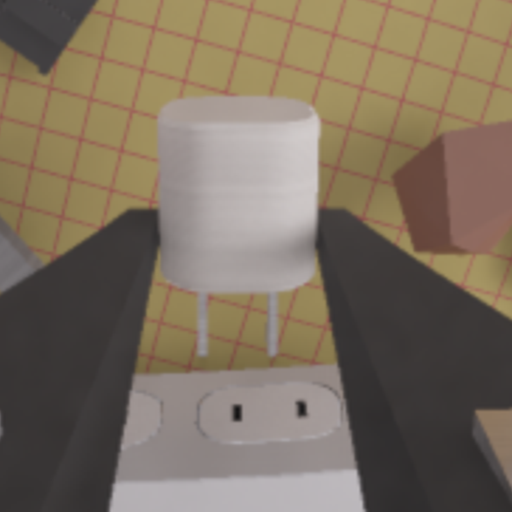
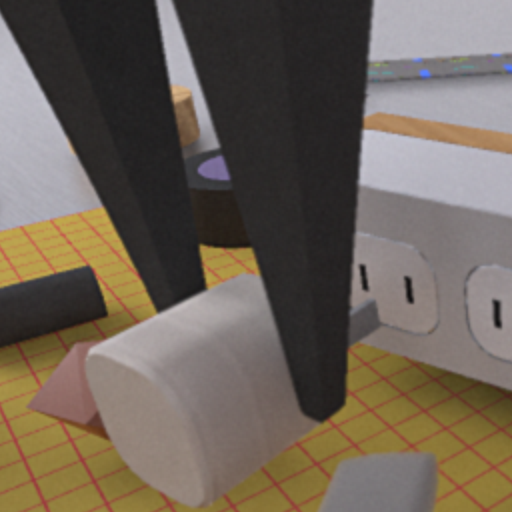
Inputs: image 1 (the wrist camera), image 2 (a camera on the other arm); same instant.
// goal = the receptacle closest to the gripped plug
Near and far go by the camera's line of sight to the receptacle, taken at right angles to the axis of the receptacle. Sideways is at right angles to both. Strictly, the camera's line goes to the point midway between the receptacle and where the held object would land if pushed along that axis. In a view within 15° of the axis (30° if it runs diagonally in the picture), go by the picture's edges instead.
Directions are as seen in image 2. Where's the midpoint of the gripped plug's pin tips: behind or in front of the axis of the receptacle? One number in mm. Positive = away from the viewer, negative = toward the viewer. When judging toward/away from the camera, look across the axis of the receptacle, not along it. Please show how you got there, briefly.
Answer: Image 2: leading end at [353, 304], receptacle at [386, 283]
Image 1: leading end at [237, 350], receptacle at [269, 411]
Let g be the gap along the axis, d the offset away from image 2's camera, and s the offset downward in image 2
s ≈ -0.1 mm
In image 2 it looks 7.5 mm out along the axis: 0.76 g + 0.65 d = 7.5
In image 1 it looks -5.3 mm across the axis (right is positive): 0.8 d - 0.61 s = -5.3
Solving: g = 15.6 mm, d = -6.7 mm
Answer: -6.7
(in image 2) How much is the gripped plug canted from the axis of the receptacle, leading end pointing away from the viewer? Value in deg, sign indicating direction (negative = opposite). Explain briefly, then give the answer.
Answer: If it were straight, the gripped plug would be seen about 52° from end-on
It's seen about 56° from end-on
Its back end leans 56 - 52 = 4° away from the viewer, so its leading end points toward the viewer
Answer: -4
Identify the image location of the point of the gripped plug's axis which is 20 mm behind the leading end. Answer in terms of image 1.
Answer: [237, 247]
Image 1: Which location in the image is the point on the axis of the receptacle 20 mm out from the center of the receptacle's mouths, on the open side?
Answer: [264, 318]
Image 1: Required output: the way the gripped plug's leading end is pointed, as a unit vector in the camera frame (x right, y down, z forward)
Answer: [-0.01, 0.97, 0.25]
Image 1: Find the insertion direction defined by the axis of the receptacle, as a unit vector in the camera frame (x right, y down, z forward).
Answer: [0.06, 0.96, 0.28]
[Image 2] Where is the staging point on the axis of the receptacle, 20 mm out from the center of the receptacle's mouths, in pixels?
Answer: [321, 325]
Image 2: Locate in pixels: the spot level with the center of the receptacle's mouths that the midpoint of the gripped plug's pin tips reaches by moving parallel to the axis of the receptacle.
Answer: [403, 272]
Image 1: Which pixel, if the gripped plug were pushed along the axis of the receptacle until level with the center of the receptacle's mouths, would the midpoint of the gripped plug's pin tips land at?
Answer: [242, 423]
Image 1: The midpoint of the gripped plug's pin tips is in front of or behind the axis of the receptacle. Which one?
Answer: in front
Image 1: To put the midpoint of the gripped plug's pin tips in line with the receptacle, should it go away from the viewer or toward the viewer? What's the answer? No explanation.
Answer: away
